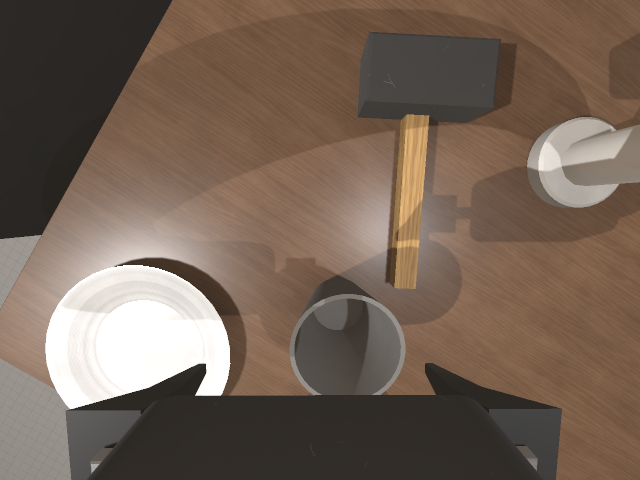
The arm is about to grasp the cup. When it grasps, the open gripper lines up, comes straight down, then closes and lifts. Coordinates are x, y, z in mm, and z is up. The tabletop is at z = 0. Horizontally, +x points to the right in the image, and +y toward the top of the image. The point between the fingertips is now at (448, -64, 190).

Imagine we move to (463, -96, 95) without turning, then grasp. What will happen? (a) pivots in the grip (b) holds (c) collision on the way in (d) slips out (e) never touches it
b

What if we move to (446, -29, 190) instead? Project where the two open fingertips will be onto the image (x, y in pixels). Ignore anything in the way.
(200, 299) and (424, 299)

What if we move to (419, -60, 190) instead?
(146, 361) and (366, 361)

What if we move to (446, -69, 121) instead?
(238, 326) and (389, 326)

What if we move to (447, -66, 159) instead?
(222, 345) and (404, 344)
